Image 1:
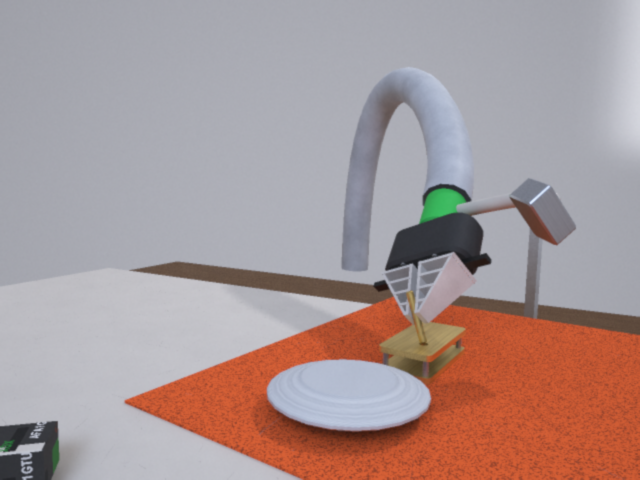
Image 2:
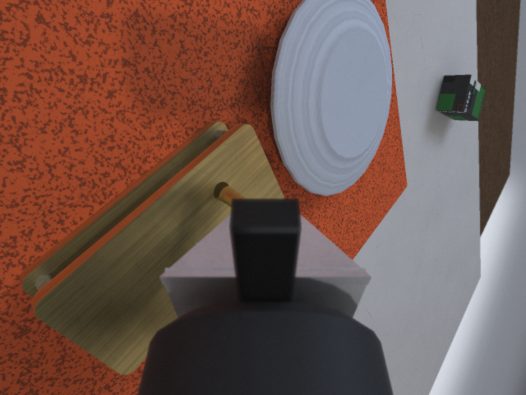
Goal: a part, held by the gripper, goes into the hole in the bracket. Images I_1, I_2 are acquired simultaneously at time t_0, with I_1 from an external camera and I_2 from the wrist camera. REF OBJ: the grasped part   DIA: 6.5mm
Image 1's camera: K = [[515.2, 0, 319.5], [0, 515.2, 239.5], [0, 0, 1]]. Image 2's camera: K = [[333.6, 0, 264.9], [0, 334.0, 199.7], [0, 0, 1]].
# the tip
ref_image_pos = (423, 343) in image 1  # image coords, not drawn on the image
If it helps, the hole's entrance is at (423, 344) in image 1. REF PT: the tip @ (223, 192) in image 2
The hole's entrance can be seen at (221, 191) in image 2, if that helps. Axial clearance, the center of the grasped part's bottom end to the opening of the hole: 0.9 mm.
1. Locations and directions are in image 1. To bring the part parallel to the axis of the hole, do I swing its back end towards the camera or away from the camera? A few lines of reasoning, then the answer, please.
If it were straight, the part would be seen about 73° from end-on
It's seen about 82° from end-on
Its back end leans 82 - 73 = 9° away from the camera, so its tip points towards the camera
Answer: Towards
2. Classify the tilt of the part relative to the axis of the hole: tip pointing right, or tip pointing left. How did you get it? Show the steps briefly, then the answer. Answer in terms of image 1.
Tip at (423, 343)
30 mm back along its center line: (414, 308)
If it were straight, that would be at (425, 308)
The difference has a component of 11.3 px left
At about 1.21 px/mm, that's 11.3 / 1.21 = 9.3 mm
Its back end leans asin(9.3 / 30) = 18° that way, so its tip points right
Answer: Right
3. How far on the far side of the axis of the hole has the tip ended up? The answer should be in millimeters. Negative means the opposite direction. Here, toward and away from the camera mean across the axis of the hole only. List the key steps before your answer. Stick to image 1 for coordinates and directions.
Image 1: tip at (423, 343), hole at (423, 344)
Image 2: tip at (223, 192), hole at (221, 191)
Let g be the gap along the axis, d the offset away from image 1's camera, and s the offset to the right in image 1
s ≈ 0.0 mm
In image 1 it looks 0.8 mm out along the axis: 0.95 g + 0.3 d = 0.8
In image 2 it looks 0.0 mm across the axis (down is positive): 0.97 d - 0.25 s = 0.0
Solving: g = 0.8 mm, d = 0.0 mm
Answer: 0.0
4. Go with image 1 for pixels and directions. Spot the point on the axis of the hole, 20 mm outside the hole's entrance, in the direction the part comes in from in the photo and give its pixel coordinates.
(424, 321)
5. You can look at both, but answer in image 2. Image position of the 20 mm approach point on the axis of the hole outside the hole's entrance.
(255, 202)
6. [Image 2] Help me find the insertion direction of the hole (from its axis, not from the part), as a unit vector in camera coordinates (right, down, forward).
[-0.69, -0.21, 0.69]
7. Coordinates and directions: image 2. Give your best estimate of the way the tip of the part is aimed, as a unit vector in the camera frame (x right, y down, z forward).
[-0.75, -0.48, 0.46]
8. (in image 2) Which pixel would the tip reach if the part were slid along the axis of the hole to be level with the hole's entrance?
(221, 191)
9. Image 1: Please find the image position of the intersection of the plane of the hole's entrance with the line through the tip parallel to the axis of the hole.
(423, 344)
